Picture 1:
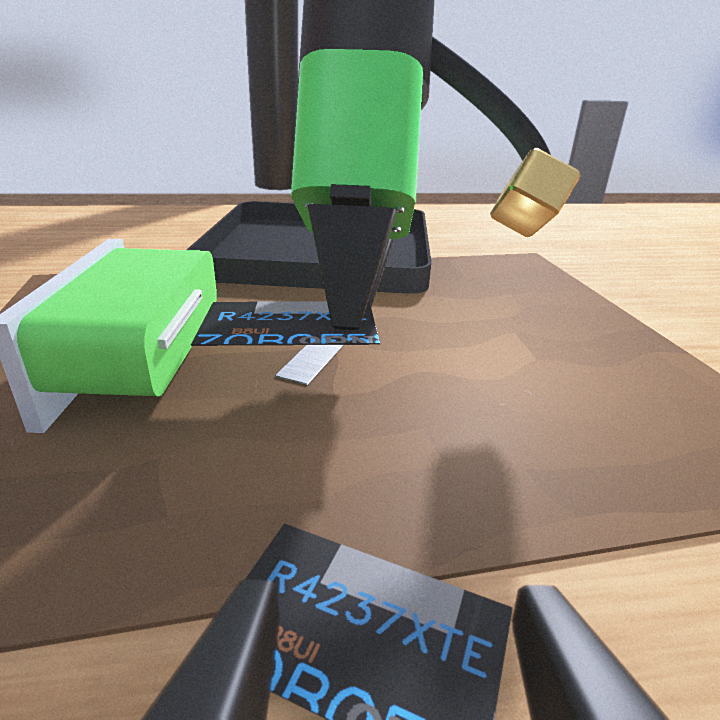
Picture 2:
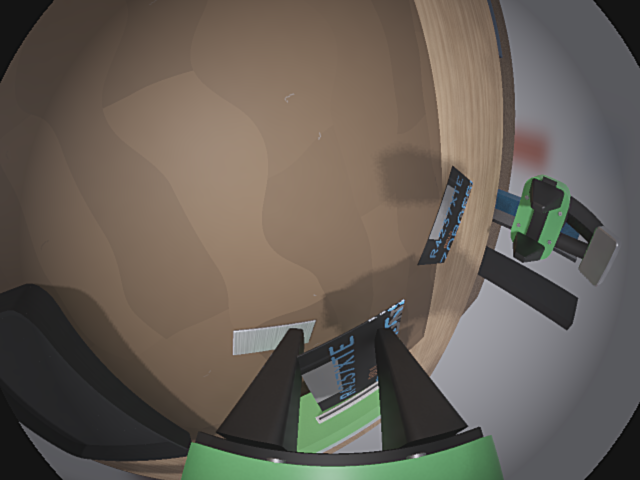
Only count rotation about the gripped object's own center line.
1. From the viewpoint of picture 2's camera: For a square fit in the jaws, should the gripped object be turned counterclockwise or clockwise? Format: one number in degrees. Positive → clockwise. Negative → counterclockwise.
28.7
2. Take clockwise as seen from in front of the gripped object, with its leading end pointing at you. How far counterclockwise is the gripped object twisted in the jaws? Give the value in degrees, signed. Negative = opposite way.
-28.7
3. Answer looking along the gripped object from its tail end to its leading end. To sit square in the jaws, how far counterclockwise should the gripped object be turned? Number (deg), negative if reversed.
-28.7
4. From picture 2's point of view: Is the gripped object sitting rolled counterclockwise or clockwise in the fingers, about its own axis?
Counterclockwise
